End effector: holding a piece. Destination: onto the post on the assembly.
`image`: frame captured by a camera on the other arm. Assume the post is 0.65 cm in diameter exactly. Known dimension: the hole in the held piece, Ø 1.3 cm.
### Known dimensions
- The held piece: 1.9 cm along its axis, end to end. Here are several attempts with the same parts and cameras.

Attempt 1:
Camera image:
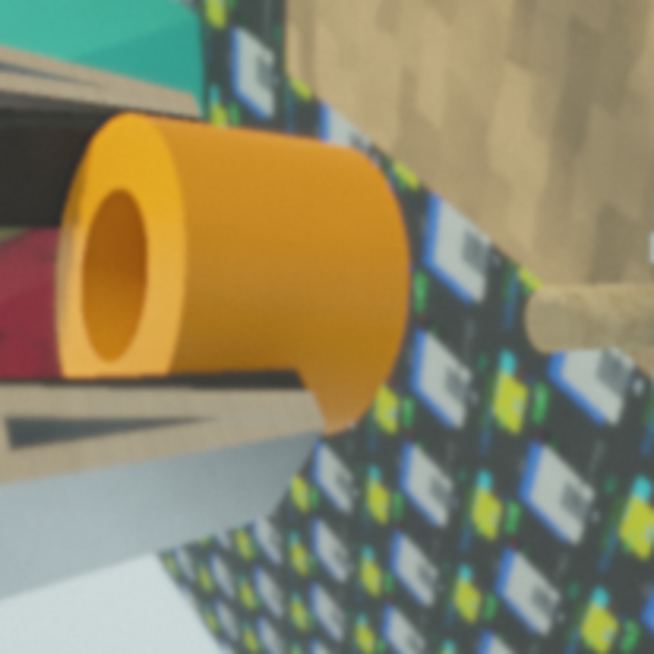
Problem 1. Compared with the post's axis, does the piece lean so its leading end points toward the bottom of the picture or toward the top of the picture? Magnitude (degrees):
3° down
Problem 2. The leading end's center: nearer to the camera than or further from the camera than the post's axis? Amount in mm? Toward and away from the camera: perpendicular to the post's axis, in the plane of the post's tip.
3 mm nearer
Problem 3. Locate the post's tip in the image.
(547, 319)
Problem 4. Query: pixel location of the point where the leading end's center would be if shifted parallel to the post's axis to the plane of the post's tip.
(567, 287)

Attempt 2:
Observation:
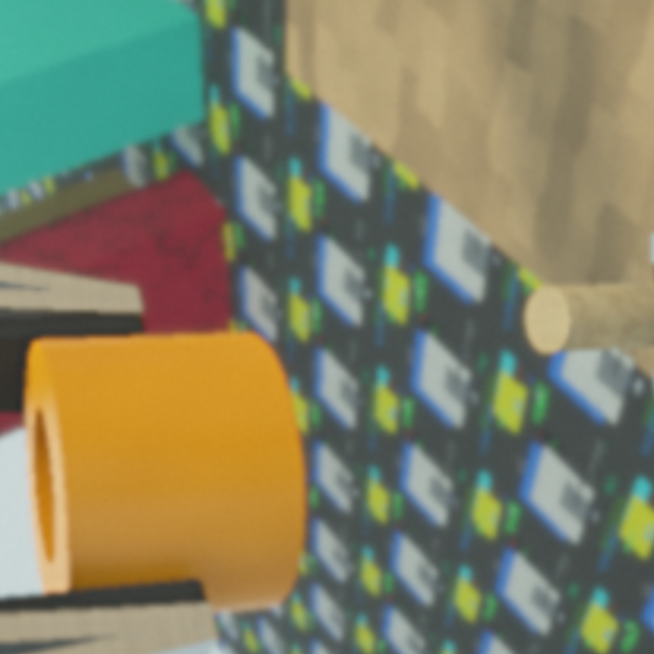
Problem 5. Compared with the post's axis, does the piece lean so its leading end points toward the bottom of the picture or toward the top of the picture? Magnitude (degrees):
0°
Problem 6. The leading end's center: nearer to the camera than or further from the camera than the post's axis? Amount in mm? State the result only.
5 mm further
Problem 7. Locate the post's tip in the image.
(547, 319)
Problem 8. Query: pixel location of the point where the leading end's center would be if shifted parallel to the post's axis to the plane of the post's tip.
(526, 443)

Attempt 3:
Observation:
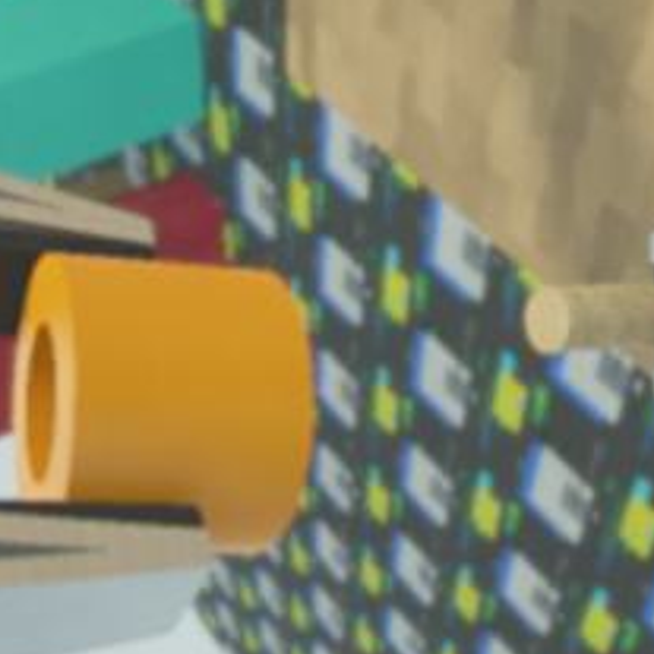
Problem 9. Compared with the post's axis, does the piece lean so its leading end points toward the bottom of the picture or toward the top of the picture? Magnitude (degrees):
5° down
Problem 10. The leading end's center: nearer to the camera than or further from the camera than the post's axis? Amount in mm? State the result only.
3 mm further
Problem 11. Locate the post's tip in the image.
(547, 319)
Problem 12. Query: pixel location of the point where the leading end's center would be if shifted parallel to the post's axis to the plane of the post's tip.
(533, 391)

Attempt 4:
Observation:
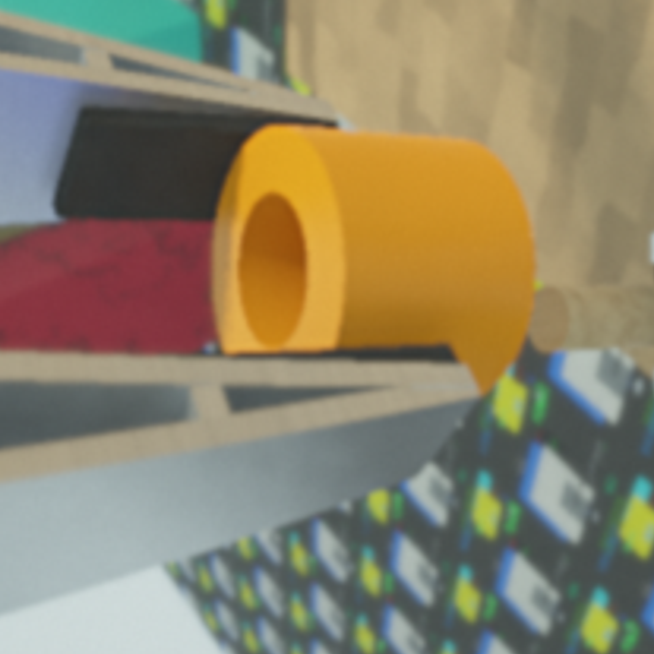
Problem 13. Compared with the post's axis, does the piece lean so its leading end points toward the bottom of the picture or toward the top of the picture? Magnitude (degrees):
0°
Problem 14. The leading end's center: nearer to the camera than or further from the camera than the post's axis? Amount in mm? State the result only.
1 mm nearer
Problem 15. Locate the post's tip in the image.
(547, 319)
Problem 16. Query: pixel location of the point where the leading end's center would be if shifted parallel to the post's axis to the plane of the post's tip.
(551, 270)

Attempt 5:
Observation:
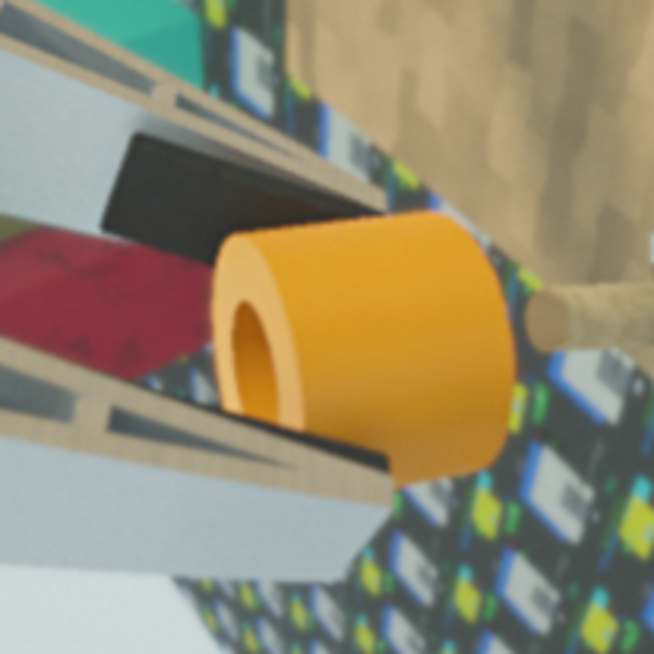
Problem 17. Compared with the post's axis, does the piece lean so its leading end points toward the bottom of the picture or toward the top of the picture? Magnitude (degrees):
7° up
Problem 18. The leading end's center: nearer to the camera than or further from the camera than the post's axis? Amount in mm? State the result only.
1 mm nearer
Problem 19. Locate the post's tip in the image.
(547, 319)
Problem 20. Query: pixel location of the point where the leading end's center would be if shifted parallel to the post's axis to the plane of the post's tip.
(552, 337)

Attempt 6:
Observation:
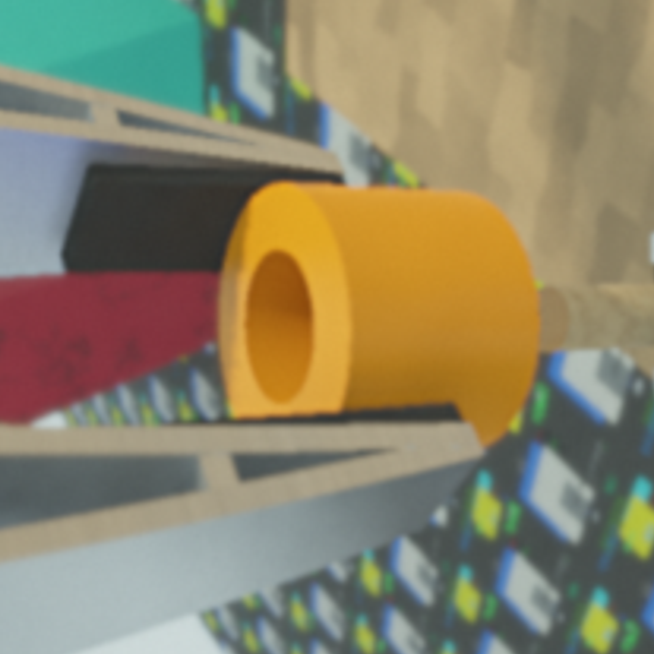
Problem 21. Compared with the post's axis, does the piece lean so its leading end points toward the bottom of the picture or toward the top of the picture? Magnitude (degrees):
0°
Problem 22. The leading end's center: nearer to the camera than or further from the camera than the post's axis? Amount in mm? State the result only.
0 mm
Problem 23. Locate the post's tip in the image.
(547, 319)
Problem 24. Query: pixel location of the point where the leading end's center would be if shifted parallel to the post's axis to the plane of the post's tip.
(547, 319)

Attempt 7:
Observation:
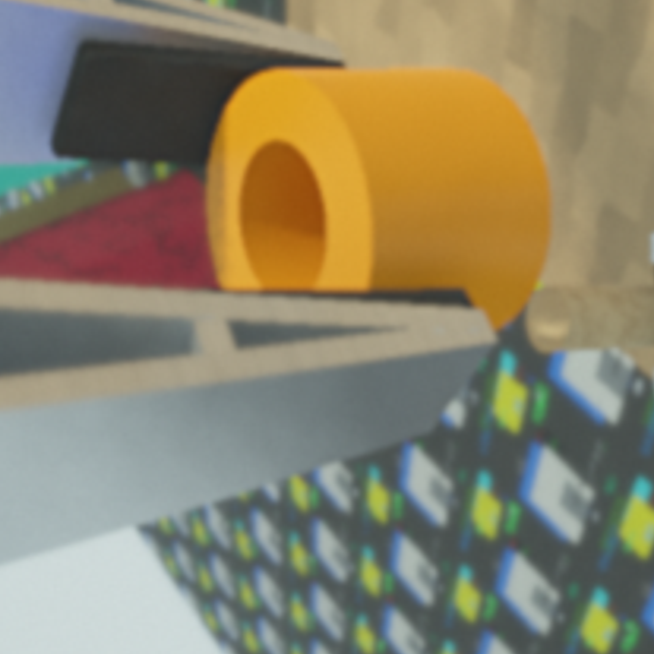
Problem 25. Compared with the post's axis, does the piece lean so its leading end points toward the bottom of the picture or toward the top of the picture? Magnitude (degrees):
7° up
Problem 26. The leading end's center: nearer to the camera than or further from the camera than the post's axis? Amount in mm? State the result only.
3 mm nearer
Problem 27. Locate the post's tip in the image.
(547, 319)
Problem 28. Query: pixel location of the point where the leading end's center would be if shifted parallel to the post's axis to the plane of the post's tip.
(566, 208)

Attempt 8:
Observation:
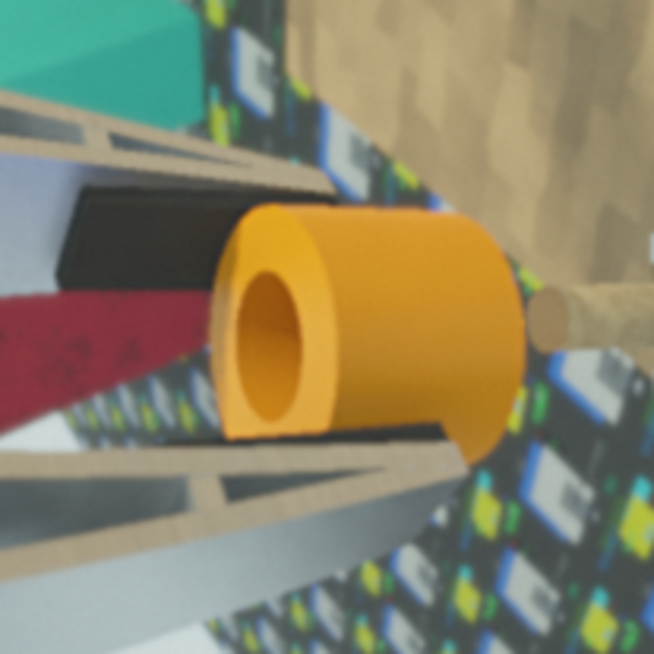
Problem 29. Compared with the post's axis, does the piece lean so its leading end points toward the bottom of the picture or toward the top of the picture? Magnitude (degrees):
0°
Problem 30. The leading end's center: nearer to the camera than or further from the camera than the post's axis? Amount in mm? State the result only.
2 mm further
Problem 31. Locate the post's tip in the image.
(547, 319)
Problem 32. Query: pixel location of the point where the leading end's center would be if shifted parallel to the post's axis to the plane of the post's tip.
(534, 336)
